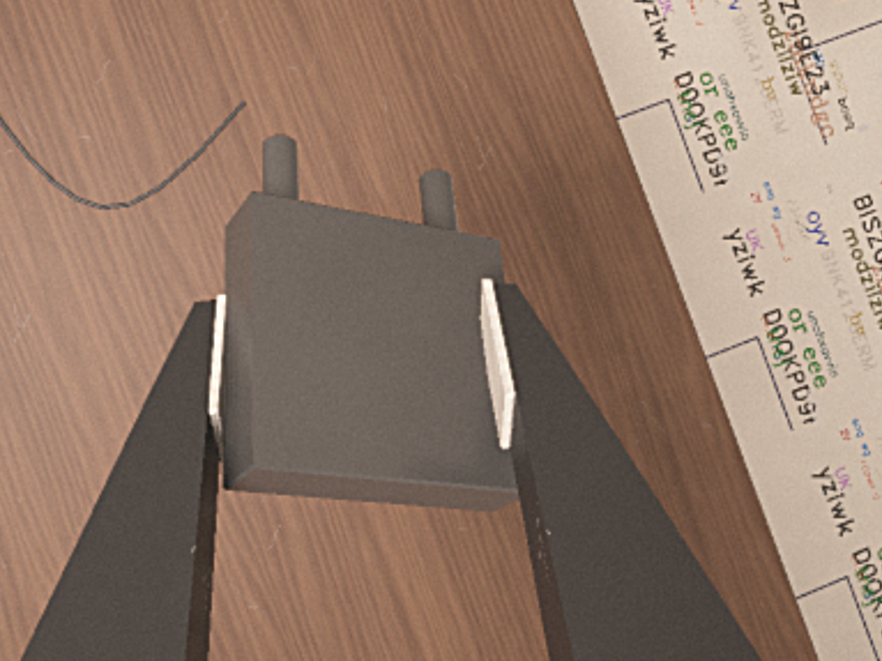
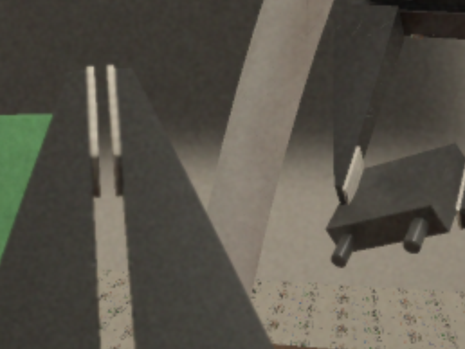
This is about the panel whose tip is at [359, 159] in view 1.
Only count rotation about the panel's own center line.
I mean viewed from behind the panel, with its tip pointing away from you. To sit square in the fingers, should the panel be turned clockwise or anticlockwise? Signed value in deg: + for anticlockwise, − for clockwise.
28
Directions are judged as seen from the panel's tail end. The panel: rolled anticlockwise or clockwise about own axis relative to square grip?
clockwise
